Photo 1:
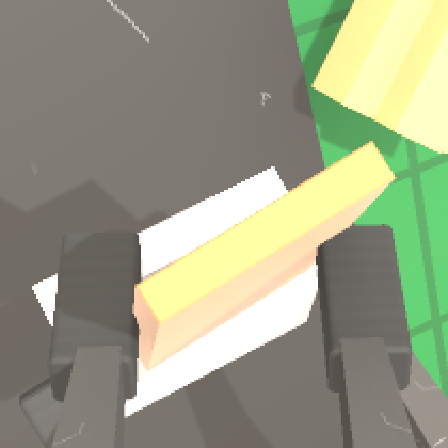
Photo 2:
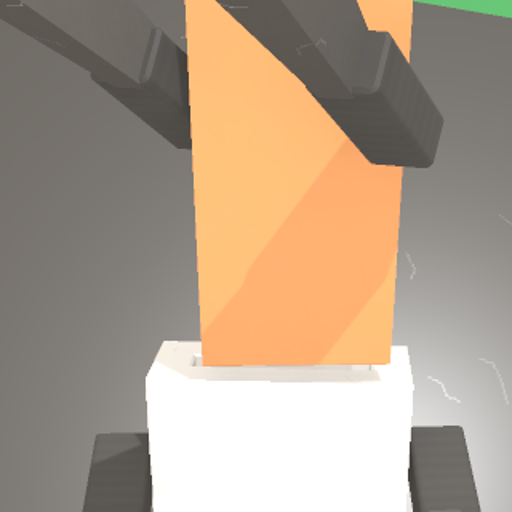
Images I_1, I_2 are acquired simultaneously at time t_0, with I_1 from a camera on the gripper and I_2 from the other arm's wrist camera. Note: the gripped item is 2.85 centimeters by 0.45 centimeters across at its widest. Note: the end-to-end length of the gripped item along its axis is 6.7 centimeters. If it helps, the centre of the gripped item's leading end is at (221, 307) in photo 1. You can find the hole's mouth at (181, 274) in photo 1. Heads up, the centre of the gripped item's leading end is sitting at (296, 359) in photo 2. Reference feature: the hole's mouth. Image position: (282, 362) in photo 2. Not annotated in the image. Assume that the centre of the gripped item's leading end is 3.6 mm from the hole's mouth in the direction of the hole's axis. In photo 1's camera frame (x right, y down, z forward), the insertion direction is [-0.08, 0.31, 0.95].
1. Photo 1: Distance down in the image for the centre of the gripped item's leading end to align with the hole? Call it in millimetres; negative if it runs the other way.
-5.9
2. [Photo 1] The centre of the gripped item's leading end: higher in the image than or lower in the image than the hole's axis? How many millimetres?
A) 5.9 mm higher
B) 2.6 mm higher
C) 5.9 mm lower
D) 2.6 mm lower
C
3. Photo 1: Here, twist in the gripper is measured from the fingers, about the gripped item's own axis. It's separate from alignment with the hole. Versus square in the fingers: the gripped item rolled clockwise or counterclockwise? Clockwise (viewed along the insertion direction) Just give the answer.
Counterclockwise
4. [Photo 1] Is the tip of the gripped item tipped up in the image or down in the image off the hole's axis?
Up
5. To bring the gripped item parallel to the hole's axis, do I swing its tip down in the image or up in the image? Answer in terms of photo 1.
Down
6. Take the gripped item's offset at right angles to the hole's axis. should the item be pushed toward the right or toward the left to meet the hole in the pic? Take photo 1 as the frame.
toward the left
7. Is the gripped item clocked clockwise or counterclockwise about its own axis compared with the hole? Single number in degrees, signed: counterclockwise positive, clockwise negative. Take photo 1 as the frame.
5
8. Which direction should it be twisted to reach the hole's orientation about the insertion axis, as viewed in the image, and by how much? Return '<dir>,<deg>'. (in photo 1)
clockwise,5
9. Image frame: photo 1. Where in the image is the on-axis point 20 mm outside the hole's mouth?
(179, 239)
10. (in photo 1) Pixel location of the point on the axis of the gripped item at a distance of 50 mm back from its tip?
(252, 256)
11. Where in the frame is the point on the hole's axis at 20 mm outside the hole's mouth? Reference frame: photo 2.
(282, 240)
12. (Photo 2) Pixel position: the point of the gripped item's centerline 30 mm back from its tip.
(297, 165)
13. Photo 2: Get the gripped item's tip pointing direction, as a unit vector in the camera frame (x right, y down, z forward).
[-0.02, 0.85, 0.53]
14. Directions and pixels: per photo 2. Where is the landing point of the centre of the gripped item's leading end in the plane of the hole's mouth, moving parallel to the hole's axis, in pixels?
(296, 381)
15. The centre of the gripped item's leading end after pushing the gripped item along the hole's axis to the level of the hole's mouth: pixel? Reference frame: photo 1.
(220, 312)
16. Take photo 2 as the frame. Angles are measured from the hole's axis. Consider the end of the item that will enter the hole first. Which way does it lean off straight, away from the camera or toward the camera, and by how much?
Away from the camera, 7°
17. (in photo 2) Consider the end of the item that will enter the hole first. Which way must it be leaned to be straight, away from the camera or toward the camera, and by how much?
Toward the camera, 7°
